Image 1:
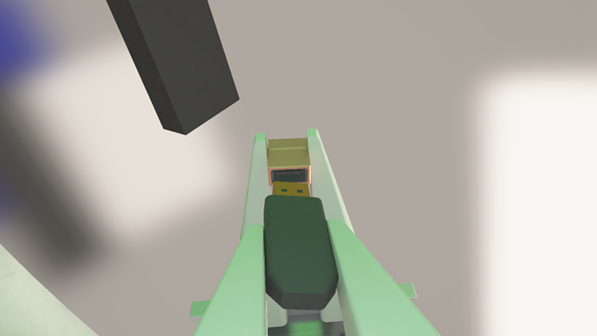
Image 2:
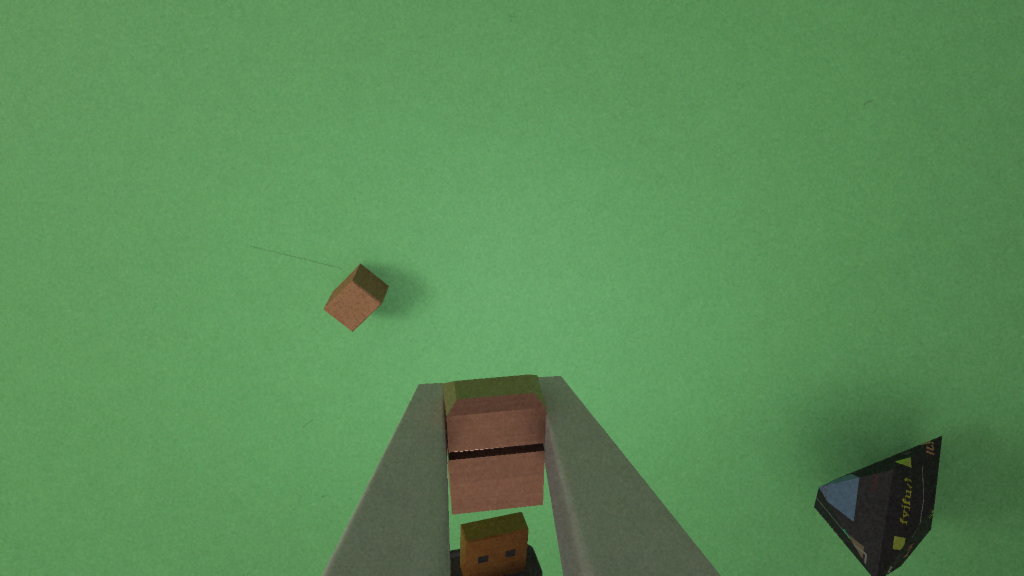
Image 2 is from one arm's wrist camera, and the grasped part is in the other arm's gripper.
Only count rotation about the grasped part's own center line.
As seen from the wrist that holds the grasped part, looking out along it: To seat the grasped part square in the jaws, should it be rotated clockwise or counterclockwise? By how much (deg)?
counterclockwise, 9 deg

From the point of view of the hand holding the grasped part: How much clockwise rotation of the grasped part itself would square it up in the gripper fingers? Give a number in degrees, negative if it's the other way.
-9

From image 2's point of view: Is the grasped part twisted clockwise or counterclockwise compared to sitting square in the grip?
counterclockwise
